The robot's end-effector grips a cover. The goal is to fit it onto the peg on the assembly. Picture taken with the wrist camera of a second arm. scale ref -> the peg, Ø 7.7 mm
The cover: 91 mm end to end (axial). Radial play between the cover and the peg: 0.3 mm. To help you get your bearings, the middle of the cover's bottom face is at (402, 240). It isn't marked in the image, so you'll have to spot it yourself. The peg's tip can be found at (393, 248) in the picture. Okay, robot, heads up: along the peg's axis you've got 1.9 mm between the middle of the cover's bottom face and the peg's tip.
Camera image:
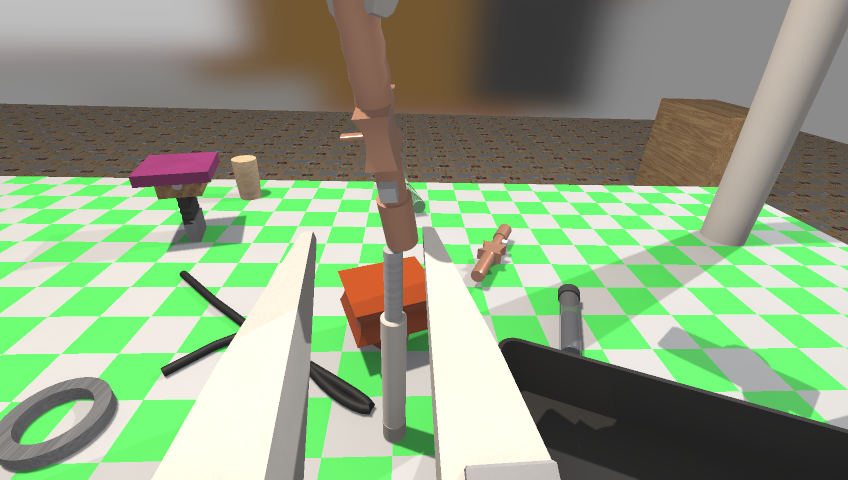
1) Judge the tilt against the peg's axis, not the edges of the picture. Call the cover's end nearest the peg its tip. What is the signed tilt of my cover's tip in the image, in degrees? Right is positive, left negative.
9°

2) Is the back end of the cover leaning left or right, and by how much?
Left, 9°

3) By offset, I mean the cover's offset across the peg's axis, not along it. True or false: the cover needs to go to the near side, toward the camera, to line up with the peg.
True

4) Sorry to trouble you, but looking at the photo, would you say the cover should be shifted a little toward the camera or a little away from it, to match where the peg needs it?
toward

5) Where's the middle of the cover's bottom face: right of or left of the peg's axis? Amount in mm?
Right, 4 mm

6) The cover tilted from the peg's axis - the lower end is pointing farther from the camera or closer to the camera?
Farther

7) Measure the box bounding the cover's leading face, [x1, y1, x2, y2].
[386, 229, 418, 252]

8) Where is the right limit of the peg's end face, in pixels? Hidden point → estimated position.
(403, 248)

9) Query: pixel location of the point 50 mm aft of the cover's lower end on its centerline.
(379, 122)

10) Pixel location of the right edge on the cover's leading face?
(418, 238)

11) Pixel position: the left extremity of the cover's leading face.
(386, 242)

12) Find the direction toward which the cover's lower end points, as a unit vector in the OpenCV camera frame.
[0.10, 0.72, 0.69]

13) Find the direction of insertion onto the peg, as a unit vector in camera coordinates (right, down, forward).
[-0.03, 0.88, 0.48]

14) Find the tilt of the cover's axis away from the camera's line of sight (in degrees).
46°

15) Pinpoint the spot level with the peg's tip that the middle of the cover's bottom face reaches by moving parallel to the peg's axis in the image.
(402, 244)

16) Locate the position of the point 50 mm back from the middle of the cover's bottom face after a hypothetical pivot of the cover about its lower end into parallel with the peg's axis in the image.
(403, 108)

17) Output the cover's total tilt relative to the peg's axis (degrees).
17°
